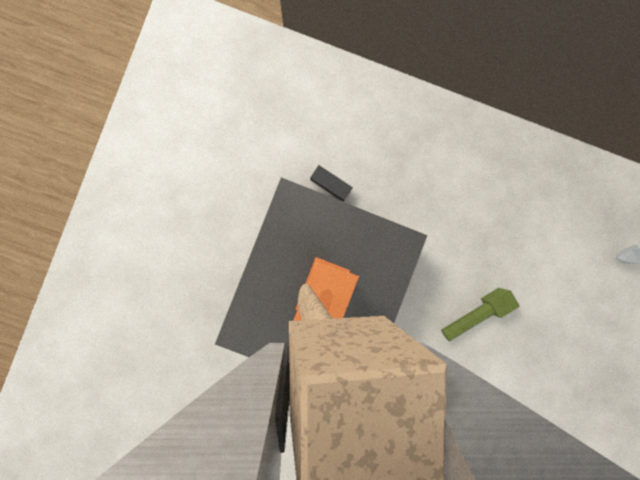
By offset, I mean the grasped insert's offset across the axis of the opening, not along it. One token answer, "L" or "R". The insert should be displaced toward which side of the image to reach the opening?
R

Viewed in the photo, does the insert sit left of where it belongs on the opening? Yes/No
Yes

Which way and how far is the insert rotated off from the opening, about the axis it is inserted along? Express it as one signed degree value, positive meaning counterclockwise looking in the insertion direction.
+22°

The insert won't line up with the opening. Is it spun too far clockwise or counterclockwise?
It's spun 22° too far counterclockwise.

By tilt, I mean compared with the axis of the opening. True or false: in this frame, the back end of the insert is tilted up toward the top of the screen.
False

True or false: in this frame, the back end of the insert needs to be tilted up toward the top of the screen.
True

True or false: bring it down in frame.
True

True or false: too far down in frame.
False

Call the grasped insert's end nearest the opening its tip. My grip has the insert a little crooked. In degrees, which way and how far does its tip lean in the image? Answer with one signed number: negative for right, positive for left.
8°

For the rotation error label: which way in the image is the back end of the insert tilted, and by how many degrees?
Right, 8°
